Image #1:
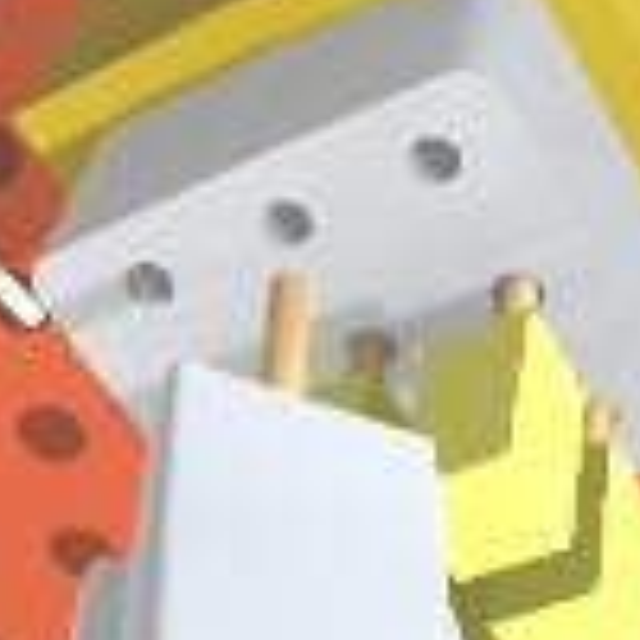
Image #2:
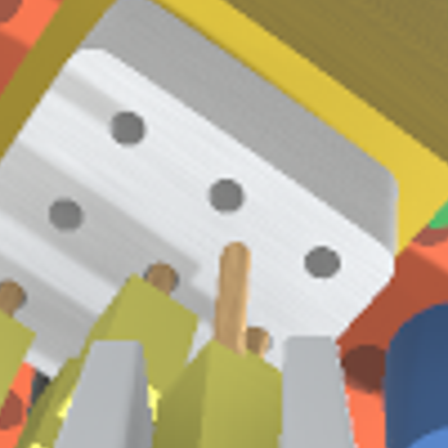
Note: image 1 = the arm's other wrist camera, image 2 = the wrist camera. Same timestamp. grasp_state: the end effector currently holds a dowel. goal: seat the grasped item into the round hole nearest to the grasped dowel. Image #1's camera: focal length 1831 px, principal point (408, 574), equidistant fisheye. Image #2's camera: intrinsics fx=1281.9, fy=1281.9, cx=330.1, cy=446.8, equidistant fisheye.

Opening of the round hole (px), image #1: (286, 223)
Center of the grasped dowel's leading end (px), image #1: (290, 288)
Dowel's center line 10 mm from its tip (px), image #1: (285, 350)
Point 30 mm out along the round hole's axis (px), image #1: (223, 406)
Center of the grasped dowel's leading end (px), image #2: (235, 254)
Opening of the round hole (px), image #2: (226, 196)
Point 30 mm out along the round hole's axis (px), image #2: (194, 296)
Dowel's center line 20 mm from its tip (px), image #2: (227, 346)
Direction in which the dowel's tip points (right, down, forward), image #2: [-0.01, -0.68, 0.74]
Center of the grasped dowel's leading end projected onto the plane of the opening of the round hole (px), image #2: (248, 209)
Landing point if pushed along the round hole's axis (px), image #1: (316, 208)
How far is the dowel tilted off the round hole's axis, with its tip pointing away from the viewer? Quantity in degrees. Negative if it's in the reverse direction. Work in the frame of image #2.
-6
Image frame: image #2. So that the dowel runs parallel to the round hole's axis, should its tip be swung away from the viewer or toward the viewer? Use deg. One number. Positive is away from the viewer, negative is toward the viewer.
6
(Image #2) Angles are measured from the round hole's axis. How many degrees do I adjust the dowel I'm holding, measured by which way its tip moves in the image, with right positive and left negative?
6°
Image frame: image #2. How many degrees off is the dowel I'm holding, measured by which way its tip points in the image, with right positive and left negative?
-6°
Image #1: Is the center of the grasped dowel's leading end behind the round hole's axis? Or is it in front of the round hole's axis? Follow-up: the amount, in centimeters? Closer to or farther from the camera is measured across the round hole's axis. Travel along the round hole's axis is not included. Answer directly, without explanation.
0.29 cm in front
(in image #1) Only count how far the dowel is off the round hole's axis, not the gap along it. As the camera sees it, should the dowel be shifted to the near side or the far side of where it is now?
the far side
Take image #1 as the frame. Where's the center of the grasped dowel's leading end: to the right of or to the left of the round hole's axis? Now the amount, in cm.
0.24 cm right
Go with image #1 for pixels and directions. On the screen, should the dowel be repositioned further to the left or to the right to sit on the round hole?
It should be repositioned further to the left.
